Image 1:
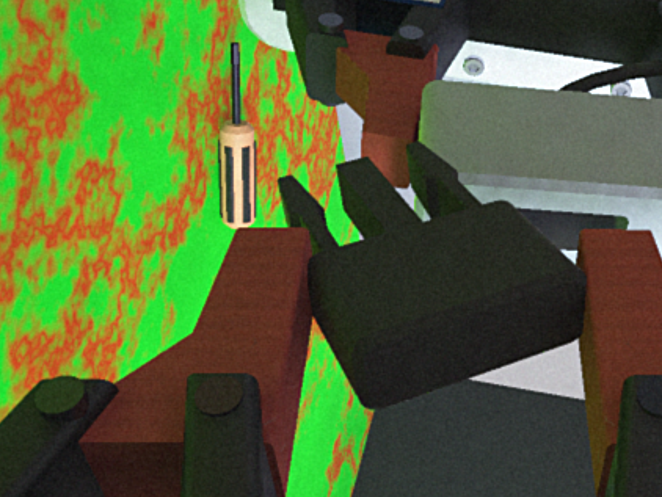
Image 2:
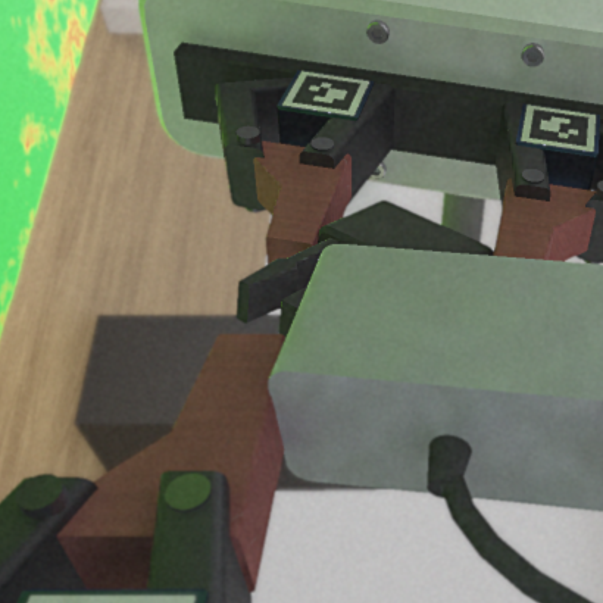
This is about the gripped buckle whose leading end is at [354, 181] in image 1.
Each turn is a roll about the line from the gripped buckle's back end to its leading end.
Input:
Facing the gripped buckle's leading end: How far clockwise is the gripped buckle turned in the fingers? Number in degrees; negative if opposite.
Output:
5

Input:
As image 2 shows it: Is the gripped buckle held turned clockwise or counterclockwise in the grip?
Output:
Clockwise

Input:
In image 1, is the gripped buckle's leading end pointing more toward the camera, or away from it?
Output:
Away

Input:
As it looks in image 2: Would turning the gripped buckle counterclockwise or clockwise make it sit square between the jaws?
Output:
Counterclockwise

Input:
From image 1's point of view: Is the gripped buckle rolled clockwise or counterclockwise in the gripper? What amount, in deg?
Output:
Counterclockwise, 5°
